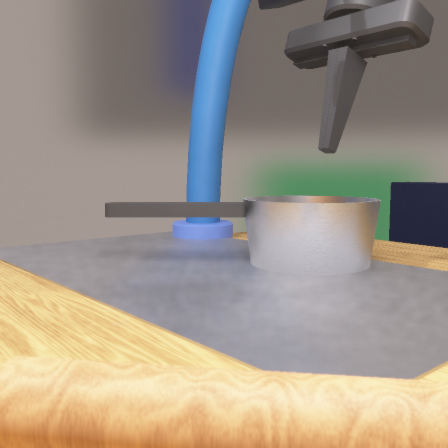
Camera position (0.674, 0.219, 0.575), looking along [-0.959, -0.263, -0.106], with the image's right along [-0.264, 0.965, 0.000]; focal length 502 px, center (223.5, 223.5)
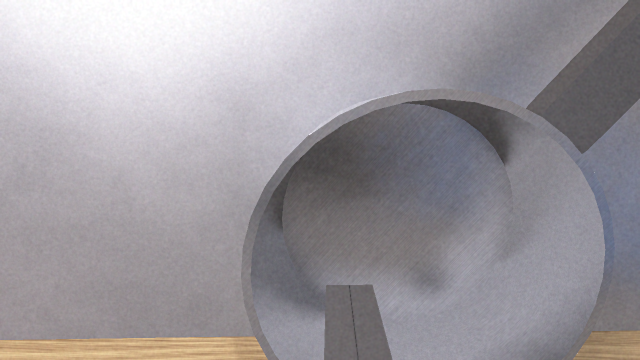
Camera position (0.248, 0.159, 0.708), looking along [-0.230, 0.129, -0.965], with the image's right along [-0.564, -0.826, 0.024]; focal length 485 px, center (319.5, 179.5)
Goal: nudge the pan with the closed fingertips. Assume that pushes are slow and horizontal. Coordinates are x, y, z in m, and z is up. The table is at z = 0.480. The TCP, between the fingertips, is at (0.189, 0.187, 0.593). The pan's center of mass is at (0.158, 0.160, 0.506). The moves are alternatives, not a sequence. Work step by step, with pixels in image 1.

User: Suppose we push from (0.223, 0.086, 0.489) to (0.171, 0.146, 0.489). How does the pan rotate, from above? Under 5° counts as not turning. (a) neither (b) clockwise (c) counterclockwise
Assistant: Center of mass: (300, 237)
Path: (214, 261) to (285, 255)
Looking along the push, its line passes 0.001 m right of the center of mass.
That leaves almost no lever to turn it.
Answer: a

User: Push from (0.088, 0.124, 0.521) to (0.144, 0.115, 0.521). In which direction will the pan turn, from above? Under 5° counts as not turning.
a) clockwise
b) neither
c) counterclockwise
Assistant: Center of mass: (300, 237)
Path: (277, 216) to (260, 221)
Looking along the push, its line passes 0.047 m right of the center of mass.
Pushing on the right turns it counterclockwise.
Answer: c

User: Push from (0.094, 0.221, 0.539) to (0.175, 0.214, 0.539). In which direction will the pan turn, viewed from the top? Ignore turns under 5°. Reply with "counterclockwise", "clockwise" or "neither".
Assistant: Center of mass: (300, 237)
Path: (362, 203) to (355, 208)
Looking along the push, its line passes 0.055 m left of the center of mass.
Pushing on the left turns it clockwise.
Answer: clockwise
